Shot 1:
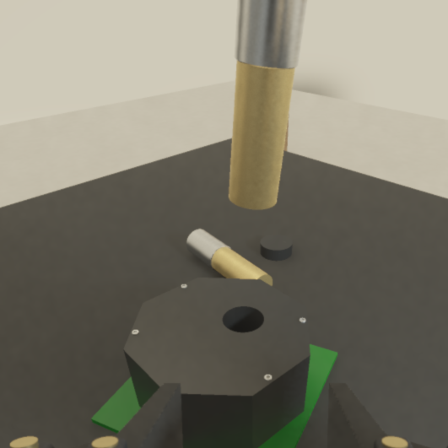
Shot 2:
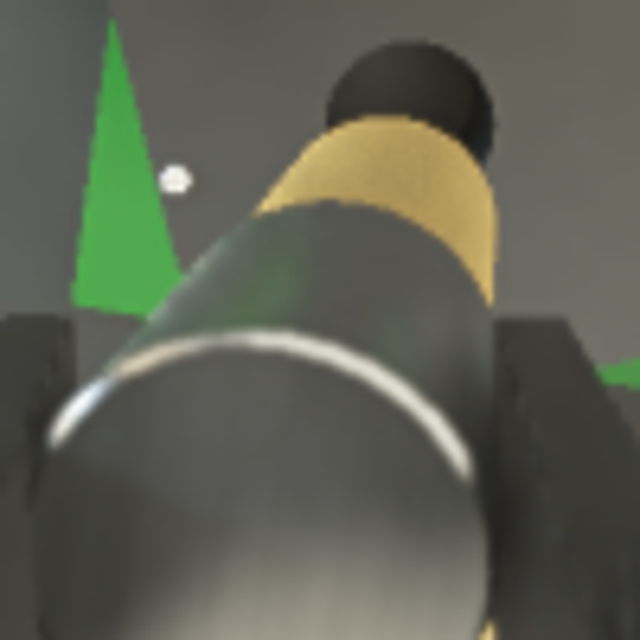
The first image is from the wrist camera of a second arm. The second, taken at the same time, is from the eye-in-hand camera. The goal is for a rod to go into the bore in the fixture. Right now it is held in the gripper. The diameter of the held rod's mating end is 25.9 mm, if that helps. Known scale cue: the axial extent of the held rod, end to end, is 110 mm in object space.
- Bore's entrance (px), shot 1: (243, 318)
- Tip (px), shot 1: (252, 198)
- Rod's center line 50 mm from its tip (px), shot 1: (262, 96)
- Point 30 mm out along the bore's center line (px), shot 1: (242, 281)
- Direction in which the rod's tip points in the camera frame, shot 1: [-0.11, 0.74, 0.66]
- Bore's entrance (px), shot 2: (410, 125)
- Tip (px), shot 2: (386, 225)
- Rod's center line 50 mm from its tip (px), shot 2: (347, 325)
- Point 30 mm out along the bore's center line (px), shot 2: (420, 153)
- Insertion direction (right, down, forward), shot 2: [0.00, -0.10, 0.99]
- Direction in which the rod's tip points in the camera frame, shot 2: [0.11, -0.09, 0.99]
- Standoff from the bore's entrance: 8.55 cm
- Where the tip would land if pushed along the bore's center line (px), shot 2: (367, 126)
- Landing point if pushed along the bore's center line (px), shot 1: (253, 320)
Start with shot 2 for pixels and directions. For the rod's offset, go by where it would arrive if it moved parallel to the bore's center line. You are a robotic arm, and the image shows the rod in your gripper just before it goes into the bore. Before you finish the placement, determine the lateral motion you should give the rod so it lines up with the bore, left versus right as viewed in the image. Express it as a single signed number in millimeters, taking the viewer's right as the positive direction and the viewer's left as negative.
+7.1 mm
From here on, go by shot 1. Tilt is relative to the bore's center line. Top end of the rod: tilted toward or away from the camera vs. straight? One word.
toward
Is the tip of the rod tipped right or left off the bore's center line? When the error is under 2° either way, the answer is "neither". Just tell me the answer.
Left
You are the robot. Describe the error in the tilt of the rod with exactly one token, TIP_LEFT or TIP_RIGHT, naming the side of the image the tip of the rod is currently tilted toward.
TIP_LEFT
